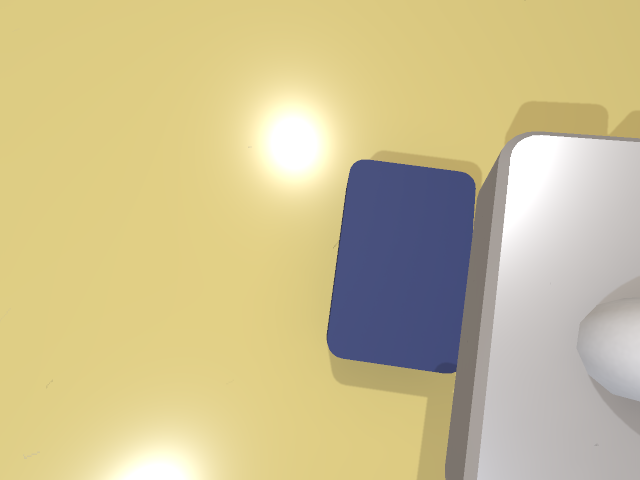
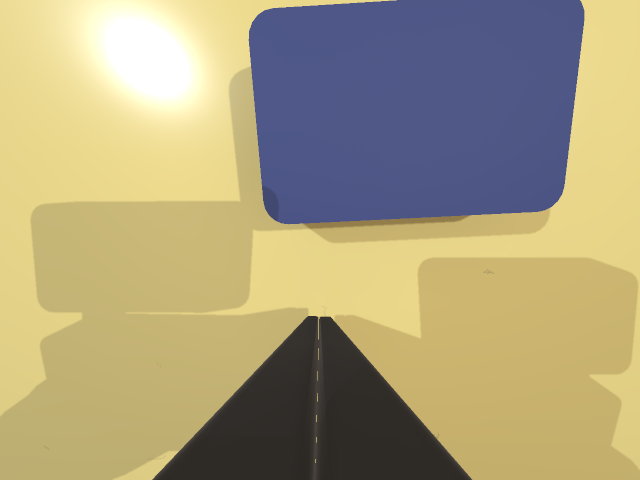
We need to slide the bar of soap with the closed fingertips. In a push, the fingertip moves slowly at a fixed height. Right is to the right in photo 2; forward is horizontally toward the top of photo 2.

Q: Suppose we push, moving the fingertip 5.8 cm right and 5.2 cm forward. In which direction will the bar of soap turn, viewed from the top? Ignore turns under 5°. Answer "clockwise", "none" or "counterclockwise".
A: counterclockwise

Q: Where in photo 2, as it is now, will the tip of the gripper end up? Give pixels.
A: [499, 181]

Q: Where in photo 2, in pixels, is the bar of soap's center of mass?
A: [400, 125]

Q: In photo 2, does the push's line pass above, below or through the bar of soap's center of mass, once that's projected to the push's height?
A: Below it

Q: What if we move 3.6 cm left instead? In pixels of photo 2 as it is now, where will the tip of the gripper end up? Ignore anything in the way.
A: [218, 327]
